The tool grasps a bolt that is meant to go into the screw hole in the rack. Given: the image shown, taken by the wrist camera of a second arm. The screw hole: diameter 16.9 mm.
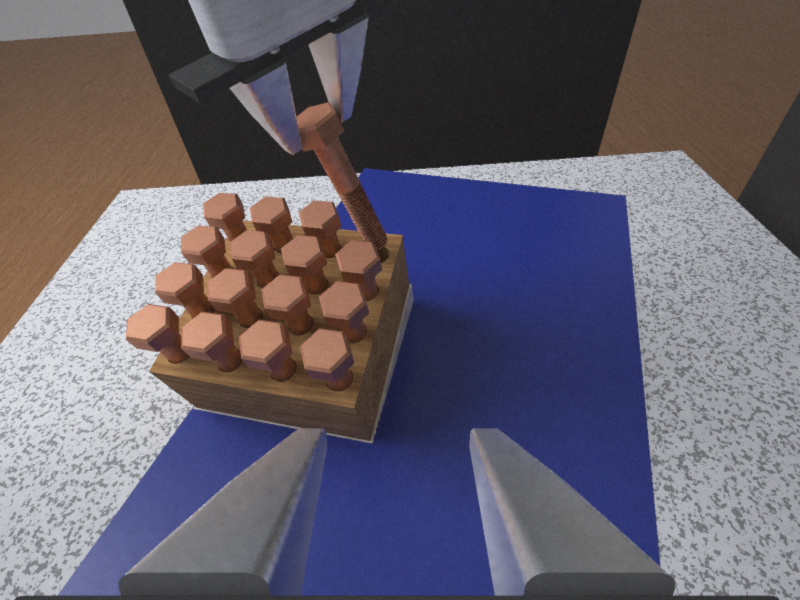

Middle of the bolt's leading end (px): (377, 243)
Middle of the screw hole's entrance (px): (378, 254)
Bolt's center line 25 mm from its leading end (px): (363, 216)
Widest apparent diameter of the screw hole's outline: 23 px
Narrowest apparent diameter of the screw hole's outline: 18 px
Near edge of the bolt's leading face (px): (378, 249)
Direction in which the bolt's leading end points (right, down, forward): [0.33, 0.61, 0.72]
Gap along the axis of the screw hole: 12.8 mm
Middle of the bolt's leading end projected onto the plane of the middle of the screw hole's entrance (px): (380, 255)
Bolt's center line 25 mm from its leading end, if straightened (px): (372, 217)
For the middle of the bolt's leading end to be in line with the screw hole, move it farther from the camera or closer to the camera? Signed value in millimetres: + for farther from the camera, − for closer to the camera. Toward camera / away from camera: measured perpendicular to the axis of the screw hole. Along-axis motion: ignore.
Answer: +0.8
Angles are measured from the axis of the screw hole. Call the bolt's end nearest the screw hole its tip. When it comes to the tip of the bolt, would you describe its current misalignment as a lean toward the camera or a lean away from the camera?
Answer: Toward
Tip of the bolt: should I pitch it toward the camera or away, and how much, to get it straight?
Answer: Away, 8°
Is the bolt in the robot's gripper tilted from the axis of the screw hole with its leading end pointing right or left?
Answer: Right
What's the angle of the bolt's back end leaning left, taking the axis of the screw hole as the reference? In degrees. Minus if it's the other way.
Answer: +13
